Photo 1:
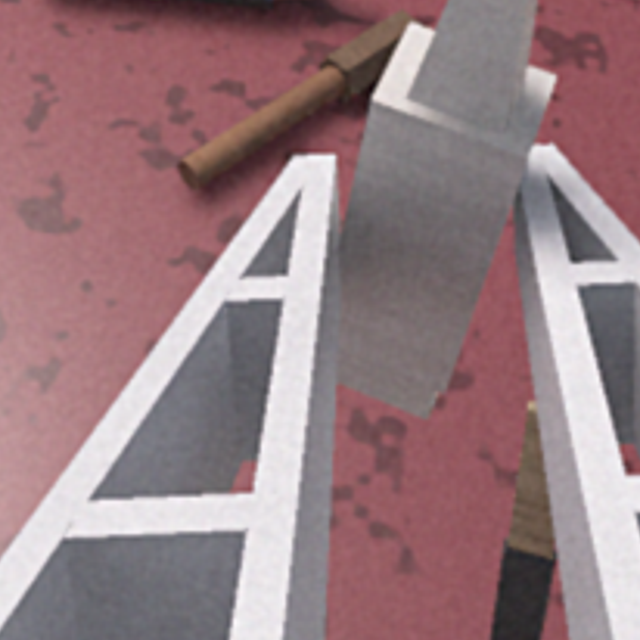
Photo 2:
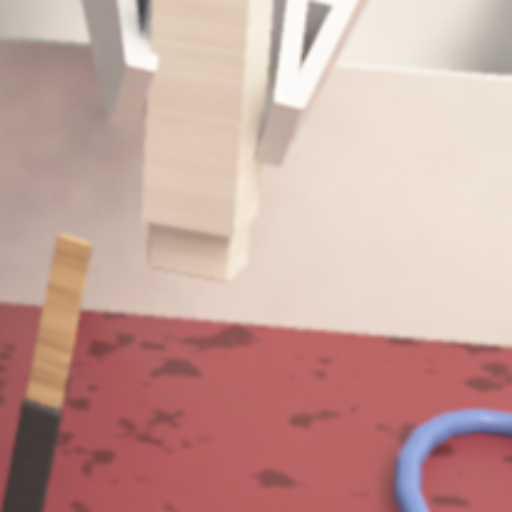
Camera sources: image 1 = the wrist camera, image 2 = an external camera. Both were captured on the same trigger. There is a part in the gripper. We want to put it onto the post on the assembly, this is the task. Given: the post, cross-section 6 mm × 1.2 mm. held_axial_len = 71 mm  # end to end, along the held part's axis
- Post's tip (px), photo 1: (553, 410)
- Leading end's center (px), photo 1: (384, 365)
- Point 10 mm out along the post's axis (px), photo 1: (562, 359)
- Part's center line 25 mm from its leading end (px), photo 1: (421, 239)
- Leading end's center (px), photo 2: (196, 265)
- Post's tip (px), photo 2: (75, 238)
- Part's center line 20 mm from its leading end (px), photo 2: (203, 148)
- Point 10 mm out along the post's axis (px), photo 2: (85, 183)
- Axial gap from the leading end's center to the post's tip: 1 mm
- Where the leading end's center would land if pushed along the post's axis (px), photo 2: (194, 273)
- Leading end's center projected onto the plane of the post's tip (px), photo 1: (384, 372)

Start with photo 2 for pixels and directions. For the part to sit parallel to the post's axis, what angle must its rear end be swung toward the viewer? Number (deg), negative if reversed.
3

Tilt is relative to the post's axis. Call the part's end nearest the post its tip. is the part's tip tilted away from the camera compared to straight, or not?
no

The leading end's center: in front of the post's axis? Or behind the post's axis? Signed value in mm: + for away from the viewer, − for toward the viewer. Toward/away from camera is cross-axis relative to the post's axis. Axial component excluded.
-4

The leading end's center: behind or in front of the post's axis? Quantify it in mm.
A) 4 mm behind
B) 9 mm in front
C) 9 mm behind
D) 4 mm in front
D

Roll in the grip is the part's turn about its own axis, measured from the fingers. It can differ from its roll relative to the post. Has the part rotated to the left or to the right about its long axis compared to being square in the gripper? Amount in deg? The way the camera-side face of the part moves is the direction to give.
Left, 20°

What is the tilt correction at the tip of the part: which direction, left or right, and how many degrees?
Left, 8°

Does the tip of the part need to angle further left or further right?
Further left
